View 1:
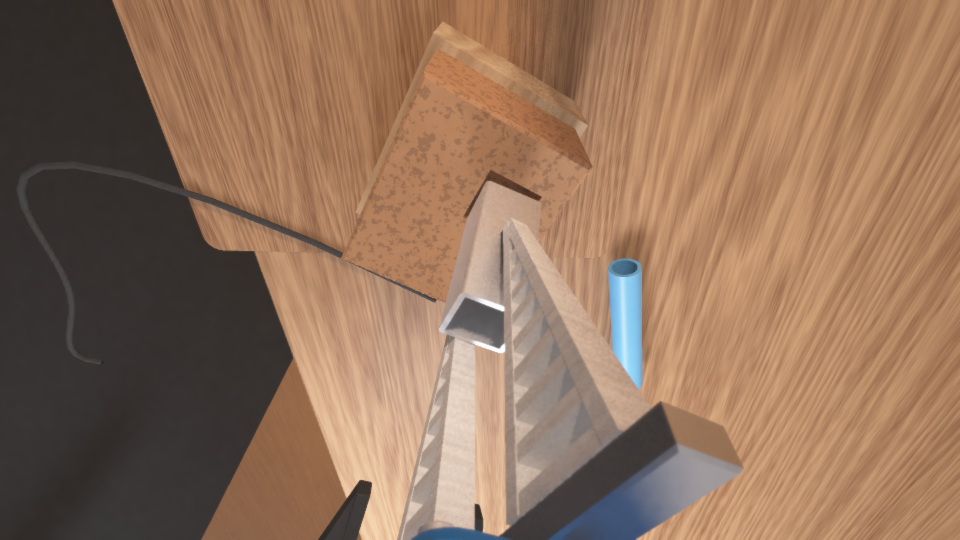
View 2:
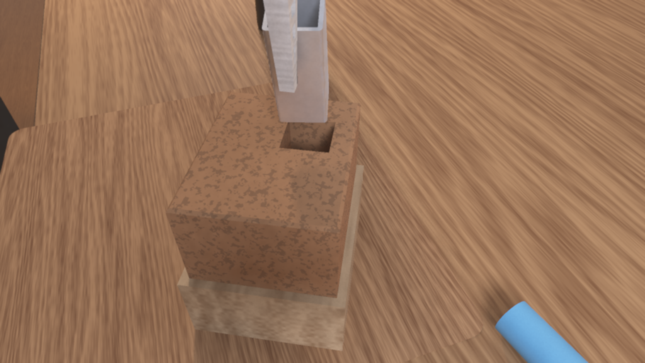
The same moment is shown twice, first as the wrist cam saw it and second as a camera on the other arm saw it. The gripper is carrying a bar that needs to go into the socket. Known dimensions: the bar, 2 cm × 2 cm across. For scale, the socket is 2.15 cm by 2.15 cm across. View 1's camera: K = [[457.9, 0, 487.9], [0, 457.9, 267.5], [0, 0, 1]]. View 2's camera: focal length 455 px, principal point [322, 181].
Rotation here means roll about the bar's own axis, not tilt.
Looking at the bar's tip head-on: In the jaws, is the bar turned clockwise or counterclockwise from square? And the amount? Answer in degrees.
5.5° clockwise

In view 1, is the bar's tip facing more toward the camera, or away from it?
Away
